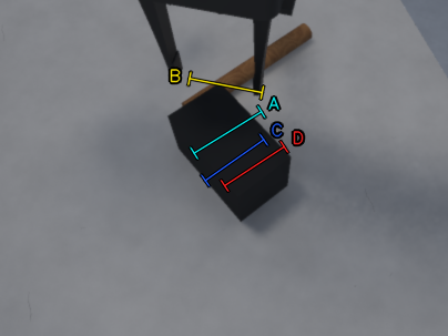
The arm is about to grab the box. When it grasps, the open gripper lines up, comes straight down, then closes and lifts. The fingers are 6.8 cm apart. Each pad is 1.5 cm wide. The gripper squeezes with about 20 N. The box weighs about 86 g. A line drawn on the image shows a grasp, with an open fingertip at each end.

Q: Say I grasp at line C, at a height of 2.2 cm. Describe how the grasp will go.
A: It's held firmly, and lifts cleanly.
